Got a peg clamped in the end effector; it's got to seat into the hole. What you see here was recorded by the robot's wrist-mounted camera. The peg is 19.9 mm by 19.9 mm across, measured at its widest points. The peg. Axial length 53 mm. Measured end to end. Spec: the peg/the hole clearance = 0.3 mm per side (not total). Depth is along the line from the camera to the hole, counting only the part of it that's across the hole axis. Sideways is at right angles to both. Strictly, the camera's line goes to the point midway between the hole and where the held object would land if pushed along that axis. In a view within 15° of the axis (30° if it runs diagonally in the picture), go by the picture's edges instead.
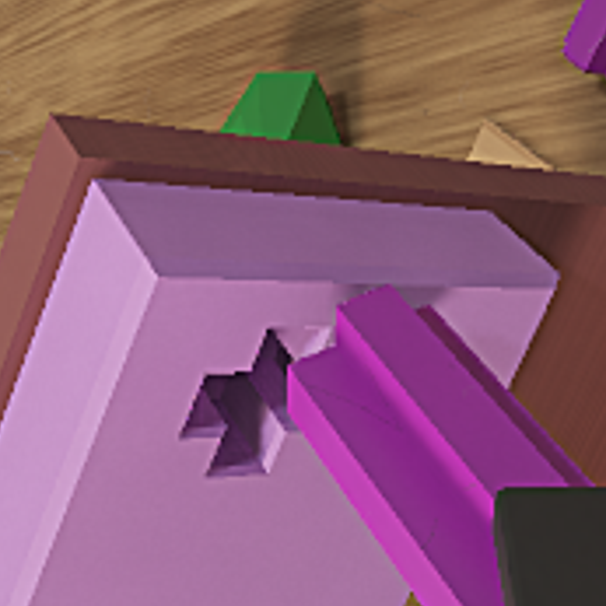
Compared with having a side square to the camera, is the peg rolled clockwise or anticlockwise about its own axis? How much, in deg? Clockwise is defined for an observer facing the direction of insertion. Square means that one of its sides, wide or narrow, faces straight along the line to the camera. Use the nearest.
28 deg clockwise
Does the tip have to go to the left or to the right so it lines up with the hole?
Left
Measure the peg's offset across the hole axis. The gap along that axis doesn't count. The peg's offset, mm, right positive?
12.0 mm
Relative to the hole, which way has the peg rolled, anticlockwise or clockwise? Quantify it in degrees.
25 deg anticlockwise
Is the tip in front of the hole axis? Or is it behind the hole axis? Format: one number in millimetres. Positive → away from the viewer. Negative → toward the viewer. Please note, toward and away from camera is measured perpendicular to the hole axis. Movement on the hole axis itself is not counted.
-3.4
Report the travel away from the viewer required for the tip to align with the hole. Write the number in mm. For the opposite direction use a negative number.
3.4
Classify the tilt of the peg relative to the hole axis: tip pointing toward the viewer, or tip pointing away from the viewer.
Toward
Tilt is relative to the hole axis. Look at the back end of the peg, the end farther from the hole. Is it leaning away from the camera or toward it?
Away
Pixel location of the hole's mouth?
(268, 402)
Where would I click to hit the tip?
(355, 350)
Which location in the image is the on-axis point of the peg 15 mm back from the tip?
(427, 440)
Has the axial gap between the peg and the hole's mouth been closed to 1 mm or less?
No
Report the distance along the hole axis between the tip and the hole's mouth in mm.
5.1 mm
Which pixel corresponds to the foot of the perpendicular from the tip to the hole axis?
(287, 431)
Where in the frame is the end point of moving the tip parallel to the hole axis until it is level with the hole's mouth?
(333, 324)
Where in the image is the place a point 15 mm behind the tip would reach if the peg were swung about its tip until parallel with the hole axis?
(425, 436)
